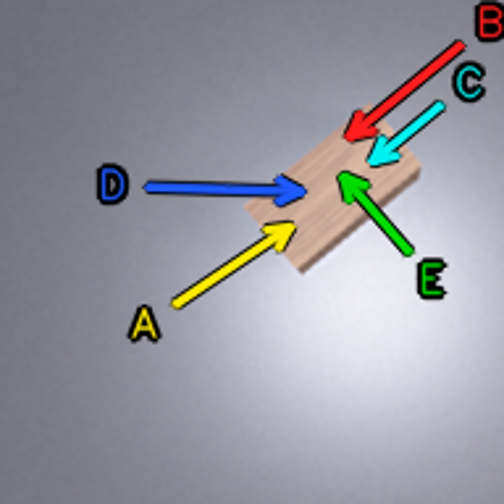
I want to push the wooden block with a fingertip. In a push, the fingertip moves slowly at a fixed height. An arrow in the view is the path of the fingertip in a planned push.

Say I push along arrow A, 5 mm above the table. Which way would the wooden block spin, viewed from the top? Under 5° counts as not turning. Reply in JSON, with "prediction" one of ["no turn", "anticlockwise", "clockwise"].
{"prediction": "no turn"}
